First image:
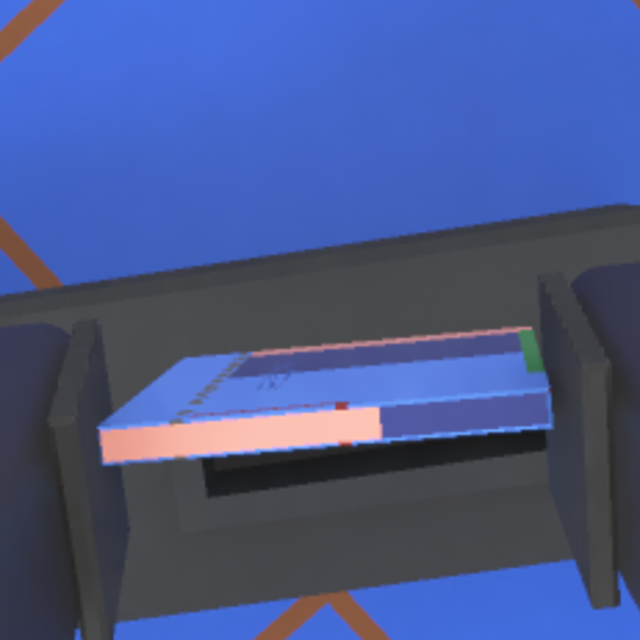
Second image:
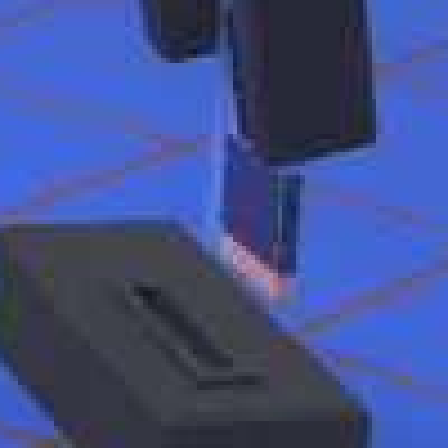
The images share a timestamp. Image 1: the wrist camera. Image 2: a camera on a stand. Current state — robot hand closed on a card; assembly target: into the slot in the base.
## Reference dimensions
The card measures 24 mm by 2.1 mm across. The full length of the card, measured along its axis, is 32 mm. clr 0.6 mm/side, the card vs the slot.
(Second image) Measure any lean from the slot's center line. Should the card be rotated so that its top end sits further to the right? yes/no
yes
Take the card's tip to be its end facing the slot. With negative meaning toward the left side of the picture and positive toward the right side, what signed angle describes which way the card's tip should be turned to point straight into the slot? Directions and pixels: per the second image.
-2°
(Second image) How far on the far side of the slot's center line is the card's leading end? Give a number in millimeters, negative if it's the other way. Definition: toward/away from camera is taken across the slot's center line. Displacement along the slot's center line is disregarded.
4
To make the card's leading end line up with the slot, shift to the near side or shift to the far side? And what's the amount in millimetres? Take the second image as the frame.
4 mm to the near side
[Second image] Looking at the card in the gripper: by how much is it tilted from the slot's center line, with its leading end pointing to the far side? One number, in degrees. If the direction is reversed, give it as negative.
-4
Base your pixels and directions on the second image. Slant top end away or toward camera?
toward
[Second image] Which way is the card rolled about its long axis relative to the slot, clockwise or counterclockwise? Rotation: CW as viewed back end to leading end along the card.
clockwise
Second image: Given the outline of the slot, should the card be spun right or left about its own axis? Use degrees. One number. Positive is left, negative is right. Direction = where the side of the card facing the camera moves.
-3
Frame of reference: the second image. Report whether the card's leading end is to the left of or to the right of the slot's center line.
right
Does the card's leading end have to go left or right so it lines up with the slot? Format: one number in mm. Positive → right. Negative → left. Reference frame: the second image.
-7
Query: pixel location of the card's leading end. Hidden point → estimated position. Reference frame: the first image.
[357, 357]
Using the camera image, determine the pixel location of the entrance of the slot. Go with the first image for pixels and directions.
[375, 451]
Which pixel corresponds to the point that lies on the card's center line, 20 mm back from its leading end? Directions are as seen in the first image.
[337, 396]
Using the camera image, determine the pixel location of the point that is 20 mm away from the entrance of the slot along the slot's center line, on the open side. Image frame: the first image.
[386, 498]
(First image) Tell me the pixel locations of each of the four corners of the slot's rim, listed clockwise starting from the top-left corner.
[200, 453], [545, 403], [551, 449], [207, 498]
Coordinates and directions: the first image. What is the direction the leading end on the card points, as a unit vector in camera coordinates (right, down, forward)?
[0.12, -0.17, 0.98]
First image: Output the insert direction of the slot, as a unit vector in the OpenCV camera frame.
[0.03, -0.15, 0.99]
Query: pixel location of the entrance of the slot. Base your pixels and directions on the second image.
[183, 326]
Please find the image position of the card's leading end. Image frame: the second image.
[248, 271]
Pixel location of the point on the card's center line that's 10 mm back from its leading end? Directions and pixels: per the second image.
[253, 188]
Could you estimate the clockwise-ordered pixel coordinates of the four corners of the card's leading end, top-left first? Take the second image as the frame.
[205, 242], [222, 241], [293, 301], [275, 302]
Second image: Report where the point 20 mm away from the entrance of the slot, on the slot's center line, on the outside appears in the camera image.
[199, 166]
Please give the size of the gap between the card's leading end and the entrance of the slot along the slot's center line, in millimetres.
6
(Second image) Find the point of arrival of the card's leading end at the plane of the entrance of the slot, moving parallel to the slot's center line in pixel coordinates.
[242, 322]
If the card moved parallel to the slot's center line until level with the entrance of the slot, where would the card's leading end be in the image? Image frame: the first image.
[354, 348]
